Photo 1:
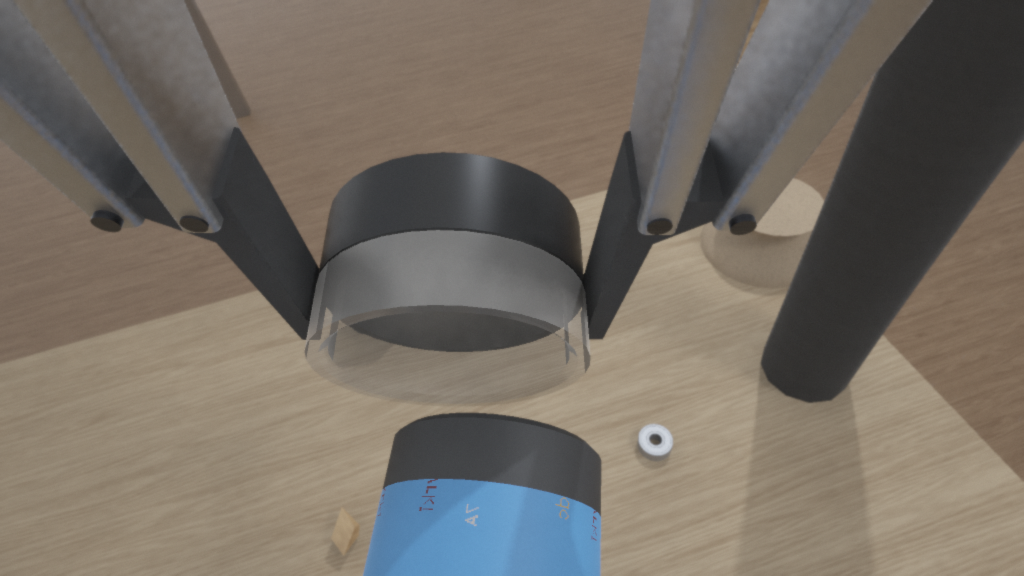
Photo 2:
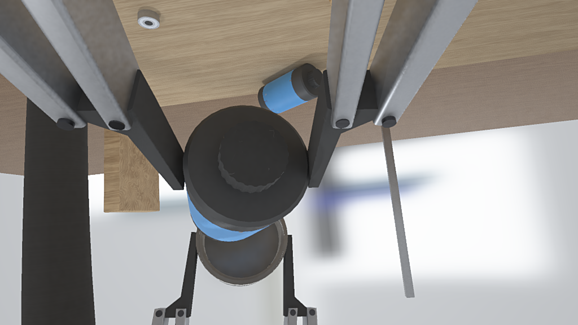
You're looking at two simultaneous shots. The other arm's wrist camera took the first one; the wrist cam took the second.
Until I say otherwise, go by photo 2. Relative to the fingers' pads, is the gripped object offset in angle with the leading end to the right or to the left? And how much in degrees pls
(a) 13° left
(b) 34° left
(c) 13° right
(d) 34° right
a
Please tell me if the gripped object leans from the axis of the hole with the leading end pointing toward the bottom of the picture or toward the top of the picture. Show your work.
Leading end at (228, 204)
50 mm back along its center line: (236, 189)
If it were straight, that would be at (227, 182)
The difference has a component of 6.7 px toward the bottom of the picture
At about 1.55 px/mm, that's 6.7 / 1.55 = 4.3 mm
Its tail end leans asin(4.3 / 50) = 5° that way, so its leading end points toward the top of the picture
Answer: up
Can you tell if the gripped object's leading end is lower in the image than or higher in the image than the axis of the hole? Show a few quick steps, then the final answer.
Leading end at (228, 204), hole at (242, 236)
Gap along the axis ≈ 16.1 mm
Pushed straight in, it lands at (229, 209)
Its miss has a component of 26.1 px toward the top of the picture
Scale that way ≈ 1.25 px/mm
Offset = 26.1 / 1.25 = 20.9 mm
Answer: higher
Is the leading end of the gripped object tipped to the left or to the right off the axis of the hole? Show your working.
Leading end at (228, 204)
50 mm back along its center line: (236, 189)
If it were straight, that would be at (227, 182)
The difference has a component of 9.5 px to the right
At about 1.66 px/mm, that's 9.5 / 1.66 = 5.7 mm
Its tail end leans asin(5.7 / 50) = 7° that way, so its leading end points to the left
Answer: left
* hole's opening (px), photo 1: (450, 367)
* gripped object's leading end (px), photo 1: (497, 448)
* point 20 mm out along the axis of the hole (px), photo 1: (447, 445)
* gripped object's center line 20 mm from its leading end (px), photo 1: (488, 525)
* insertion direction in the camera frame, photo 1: [-0.01, -0.88, 0.47]
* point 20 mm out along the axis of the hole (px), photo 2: (243, 231)
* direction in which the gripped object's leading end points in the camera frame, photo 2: [-0.27, 0.30, 0.92]
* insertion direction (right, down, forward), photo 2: [-0.15, 0.39, 0.91]
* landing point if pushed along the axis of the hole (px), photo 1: (497, 391)
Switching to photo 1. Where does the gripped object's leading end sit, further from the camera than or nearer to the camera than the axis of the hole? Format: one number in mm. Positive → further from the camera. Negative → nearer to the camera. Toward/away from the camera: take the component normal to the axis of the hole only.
+20.3
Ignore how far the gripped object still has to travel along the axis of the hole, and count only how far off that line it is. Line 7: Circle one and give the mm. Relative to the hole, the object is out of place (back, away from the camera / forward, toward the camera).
Back, away from the camera, 20.3 mm
